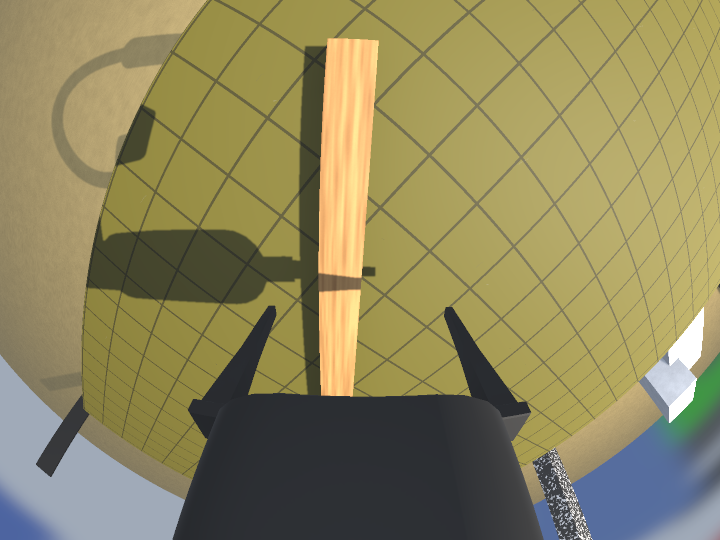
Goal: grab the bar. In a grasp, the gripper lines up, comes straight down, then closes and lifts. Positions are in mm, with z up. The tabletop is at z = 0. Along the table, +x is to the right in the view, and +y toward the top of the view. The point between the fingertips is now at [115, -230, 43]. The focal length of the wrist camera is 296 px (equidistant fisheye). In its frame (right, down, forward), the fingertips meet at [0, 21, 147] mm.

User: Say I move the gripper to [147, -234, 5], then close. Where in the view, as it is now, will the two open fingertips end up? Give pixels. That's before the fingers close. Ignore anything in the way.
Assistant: [341, 282] and [475, 282]

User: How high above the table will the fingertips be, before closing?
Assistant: 5 mm

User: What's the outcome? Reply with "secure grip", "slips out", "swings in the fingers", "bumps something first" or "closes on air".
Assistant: bumps something first
